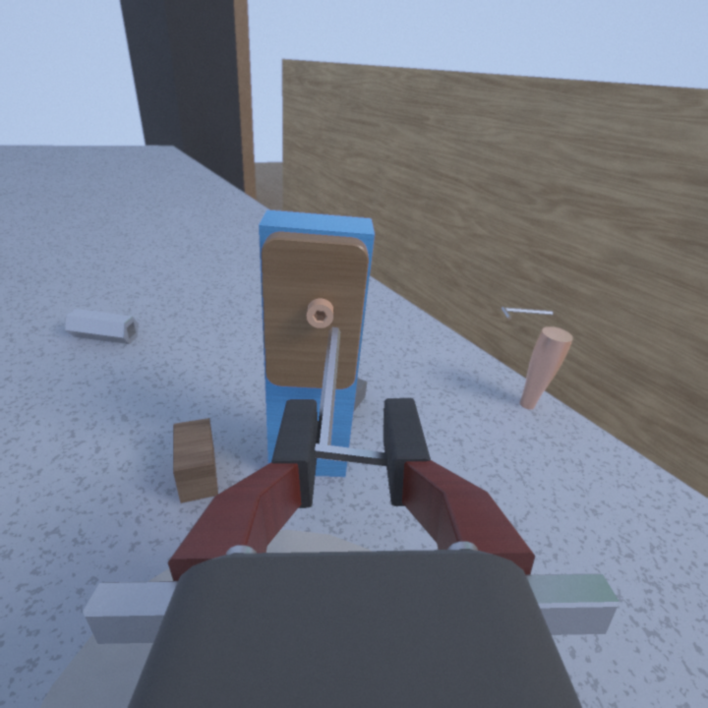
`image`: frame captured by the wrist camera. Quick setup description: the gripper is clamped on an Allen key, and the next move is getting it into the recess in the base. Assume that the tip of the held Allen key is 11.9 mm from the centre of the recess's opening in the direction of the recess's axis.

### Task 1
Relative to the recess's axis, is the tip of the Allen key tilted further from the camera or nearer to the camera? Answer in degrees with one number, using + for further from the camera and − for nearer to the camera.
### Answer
-9
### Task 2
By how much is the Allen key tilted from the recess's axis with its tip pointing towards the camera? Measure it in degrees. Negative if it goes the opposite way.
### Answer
9
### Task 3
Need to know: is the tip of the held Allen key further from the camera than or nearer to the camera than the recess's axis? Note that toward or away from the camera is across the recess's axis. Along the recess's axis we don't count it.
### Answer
Nearer
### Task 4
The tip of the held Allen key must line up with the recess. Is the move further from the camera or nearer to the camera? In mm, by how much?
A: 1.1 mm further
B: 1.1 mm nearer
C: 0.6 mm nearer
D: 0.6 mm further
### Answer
A
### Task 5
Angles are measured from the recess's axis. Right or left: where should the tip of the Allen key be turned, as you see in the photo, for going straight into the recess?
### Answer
left
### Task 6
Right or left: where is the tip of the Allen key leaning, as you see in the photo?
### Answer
right
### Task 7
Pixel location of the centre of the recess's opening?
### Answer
(319, 316)
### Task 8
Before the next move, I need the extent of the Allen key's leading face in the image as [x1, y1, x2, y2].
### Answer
[329, 326, 340, 334]
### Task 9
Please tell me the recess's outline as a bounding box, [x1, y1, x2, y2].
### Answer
[313, 311, 326, 321]
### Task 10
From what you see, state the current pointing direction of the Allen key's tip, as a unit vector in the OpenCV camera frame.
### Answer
[0.03, -0.68, 0.73]
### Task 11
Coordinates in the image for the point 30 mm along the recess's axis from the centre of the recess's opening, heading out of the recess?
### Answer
(316, 361)
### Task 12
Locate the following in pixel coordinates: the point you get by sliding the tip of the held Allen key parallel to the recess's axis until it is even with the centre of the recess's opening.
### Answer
(335, 314)
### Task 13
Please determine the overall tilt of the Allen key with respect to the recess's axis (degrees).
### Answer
10
